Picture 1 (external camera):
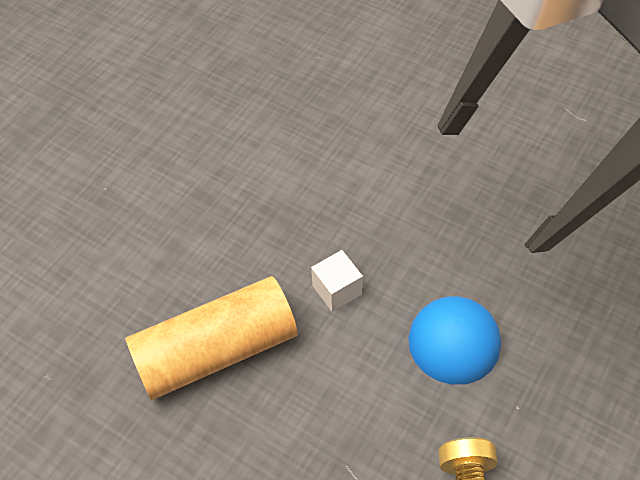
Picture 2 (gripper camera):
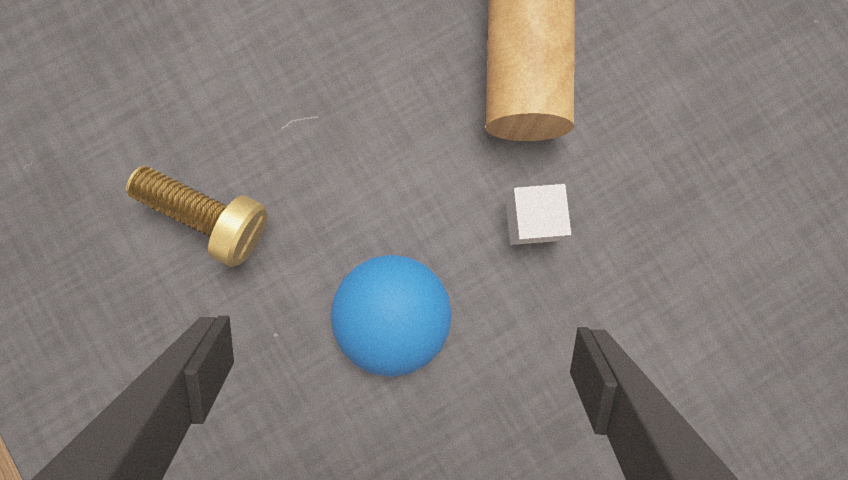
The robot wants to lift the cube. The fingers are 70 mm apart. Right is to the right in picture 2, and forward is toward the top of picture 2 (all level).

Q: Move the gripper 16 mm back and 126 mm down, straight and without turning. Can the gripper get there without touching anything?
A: Yes

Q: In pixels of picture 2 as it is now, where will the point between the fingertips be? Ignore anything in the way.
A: [404, 365]

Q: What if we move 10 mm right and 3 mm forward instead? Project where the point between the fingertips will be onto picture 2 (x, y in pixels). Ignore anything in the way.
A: [451, 327]

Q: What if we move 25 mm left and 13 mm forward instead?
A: [282, 279]
